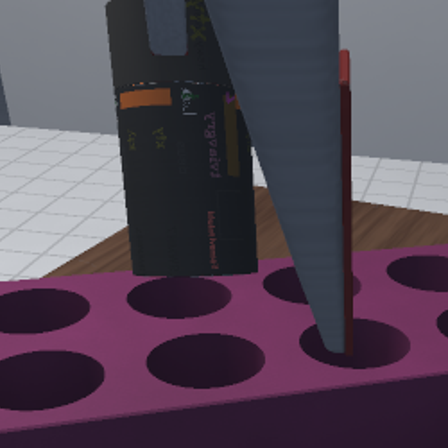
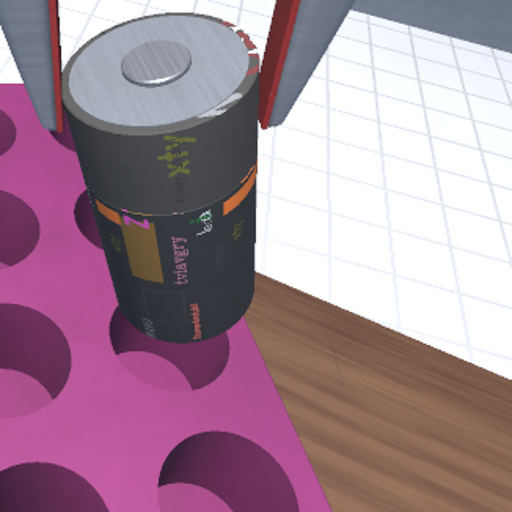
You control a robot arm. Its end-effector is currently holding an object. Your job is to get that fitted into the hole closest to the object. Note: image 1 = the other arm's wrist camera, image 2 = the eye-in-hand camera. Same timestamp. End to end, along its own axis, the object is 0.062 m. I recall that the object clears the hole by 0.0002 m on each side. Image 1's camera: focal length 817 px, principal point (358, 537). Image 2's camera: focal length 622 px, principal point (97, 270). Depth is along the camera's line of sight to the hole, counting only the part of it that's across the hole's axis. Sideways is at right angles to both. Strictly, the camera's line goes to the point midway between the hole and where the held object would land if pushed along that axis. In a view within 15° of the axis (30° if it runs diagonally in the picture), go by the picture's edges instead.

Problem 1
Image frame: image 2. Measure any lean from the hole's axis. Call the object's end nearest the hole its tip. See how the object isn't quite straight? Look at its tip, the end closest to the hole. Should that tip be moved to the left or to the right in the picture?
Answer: Left
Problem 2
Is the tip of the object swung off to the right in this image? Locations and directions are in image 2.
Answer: Yes.
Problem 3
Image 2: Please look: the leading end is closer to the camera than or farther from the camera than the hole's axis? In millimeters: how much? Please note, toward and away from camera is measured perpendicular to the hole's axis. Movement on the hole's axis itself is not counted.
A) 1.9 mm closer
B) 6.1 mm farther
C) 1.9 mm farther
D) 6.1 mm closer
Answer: A
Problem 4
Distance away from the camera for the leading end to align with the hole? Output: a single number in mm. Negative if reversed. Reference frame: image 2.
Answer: 1.9
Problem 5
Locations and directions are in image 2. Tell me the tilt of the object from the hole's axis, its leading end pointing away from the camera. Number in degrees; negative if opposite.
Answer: 9
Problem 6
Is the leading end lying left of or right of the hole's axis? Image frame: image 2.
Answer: Left
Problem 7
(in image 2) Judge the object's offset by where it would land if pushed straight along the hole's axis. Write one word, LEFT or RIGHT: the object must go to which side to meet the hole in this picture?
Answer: RIGHT
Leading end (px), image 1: (196, 274)
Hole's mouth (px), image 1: (206, 359)
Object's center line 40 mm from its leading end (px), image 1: (183, 106)
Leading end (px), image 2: (184, 284)
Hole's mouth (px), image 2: (169, 336)
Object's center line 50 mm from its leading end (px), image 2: (163, 119)
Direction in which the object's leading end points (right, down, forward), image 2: [0.18, 0.61, 0.77]
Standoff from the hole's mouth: 23.8 mm
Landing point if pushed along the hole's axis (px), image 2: (161, 338)
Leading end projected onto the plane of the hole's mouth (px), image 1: (203, 355)
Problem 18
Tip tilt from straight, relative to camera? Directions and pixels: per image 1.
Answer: 19° toward the camera.
